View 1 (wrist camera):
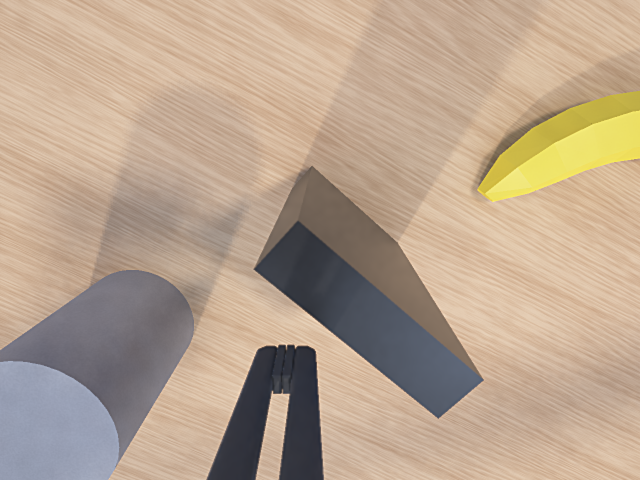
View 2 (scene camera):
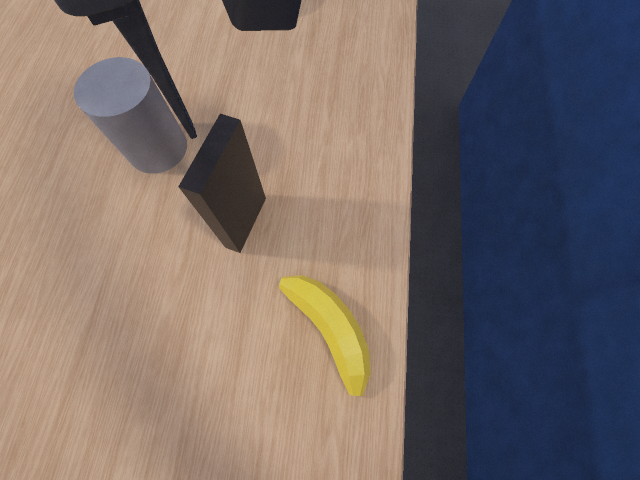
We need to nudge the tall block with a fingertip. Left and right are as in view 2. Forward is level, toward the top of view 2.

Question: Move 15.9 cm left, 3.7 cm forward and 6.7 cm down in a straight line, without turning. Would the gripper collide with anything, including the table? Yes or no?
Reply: No
